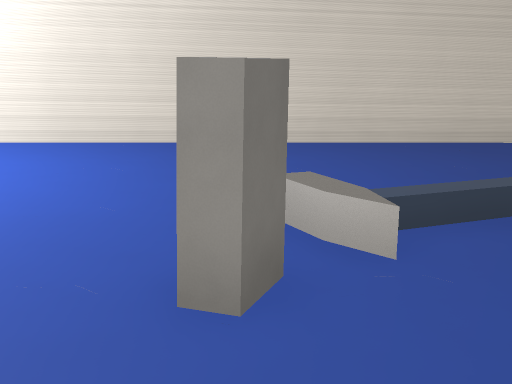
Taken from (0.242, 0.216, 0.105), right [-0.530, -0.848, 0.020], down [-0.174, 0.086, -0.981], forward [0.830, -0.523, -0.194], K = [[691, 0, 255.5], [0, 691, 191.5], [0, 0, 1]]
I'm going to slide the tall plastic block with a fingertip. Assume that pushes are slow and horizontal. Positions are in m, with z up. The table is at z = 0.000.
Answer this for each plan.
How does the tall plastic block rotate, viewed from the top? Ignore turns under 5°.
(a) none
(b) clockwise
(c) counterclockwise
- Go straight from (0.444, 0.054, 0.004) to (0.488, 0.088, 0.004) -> b
